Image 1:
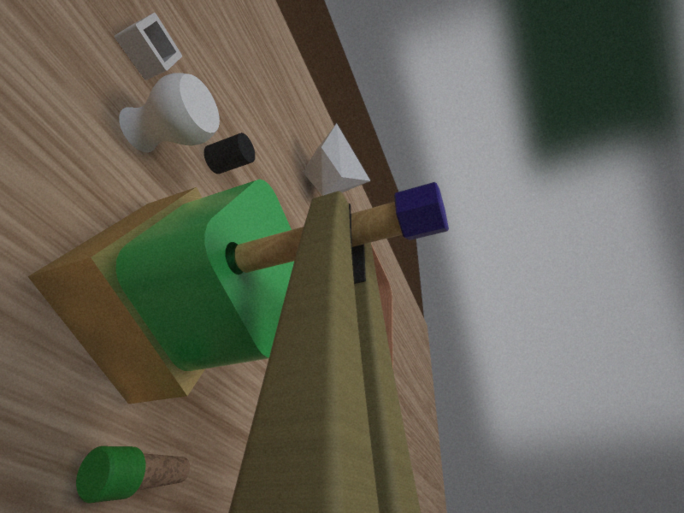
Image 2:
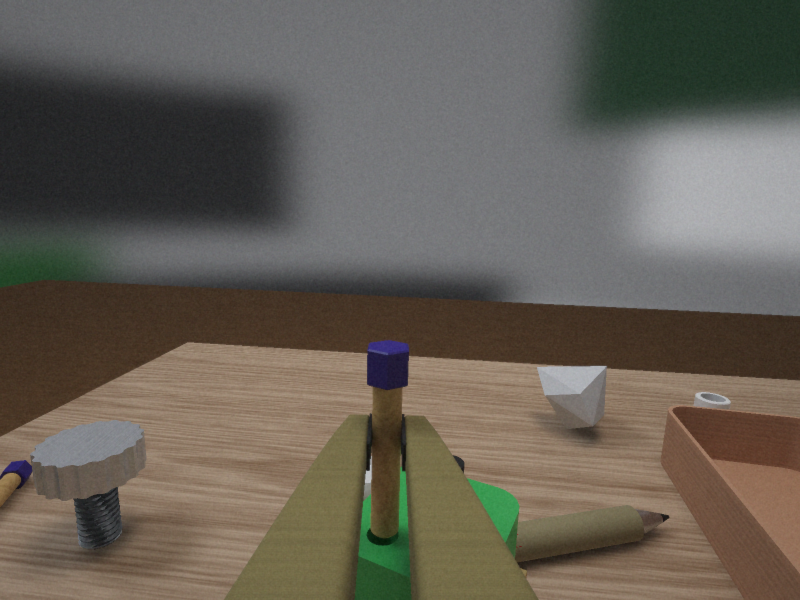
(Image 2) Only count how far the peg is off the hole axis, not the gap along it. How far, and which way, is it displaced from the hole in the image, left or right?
0.6 mm right
